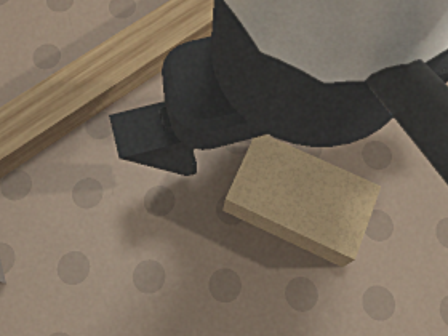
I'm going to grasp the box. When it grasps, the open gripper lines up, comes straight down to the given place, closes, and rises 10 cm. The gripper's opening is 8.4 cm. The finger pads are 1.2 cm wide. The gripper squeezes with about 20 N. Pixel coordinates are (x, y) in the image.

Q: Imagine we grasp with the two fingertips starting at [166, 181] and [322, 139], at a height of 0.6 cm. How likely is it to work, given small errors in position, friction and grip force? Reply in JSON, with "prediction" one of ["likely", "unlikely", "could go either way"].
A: {"prediction": "unlikely"}
